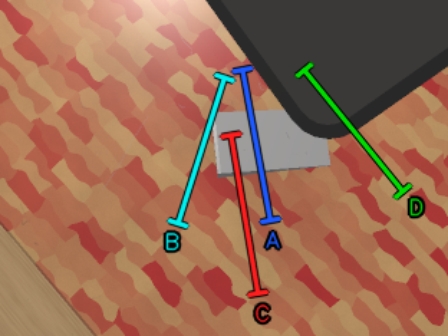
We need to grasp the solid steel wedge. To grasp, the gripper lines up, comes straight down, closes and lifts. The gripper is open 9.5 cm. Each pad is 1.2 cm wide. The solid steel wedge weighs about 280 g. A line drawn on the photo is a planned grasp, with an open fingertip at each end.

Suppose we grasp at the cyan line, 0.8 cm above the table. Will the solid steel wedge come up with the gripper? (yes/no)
no
